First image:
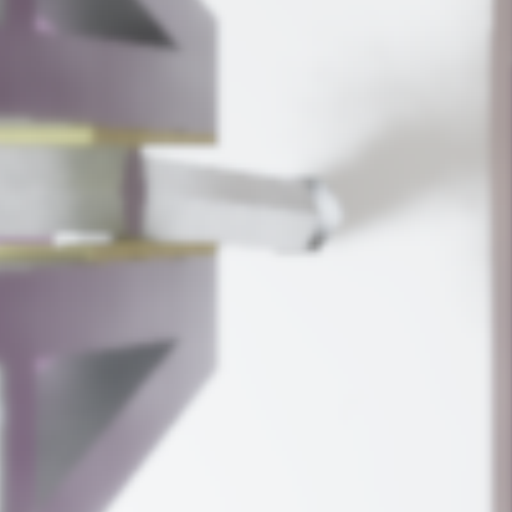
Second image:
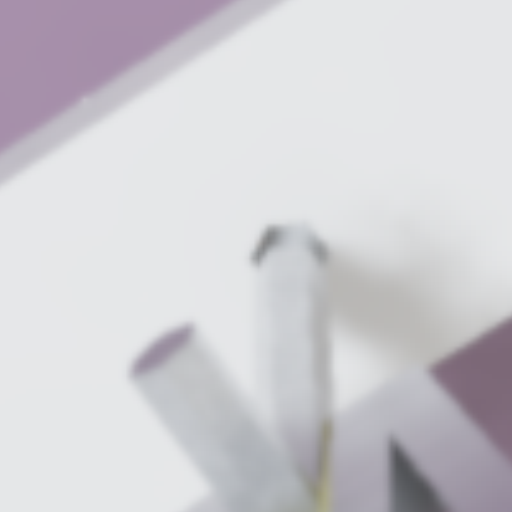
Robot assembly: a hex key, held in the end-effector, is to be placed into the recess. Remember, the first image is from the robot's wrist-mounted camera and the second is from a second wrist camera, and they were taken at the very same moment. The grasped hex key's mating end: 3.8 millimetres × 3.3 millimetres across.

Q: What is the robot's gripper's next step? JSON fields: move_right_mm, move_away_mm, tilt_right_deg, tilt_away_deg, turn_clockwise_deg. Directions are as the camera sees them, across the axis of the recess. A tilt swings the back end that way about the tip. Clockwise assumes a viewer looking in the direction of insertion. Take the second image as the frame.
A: {"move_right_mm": 0.0, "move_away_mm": 0.0, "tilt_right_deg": -1, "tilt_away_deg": 1, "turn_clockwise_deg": 0}
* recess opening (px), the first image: (297, 214)
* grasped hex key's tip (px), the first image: (283, 215)
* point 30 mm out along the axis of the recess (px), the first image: (105, 213)
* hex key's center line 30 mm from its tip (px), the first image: (85, 191)
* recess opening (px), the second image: (290, 257)
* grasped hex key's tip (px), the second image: (289, 276)
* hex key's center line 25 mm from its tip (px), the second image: (298, 486)
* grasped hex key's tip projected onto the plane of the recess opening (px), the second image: (289, 257)
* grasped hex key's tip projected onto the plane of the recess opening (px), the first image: (297, 215)
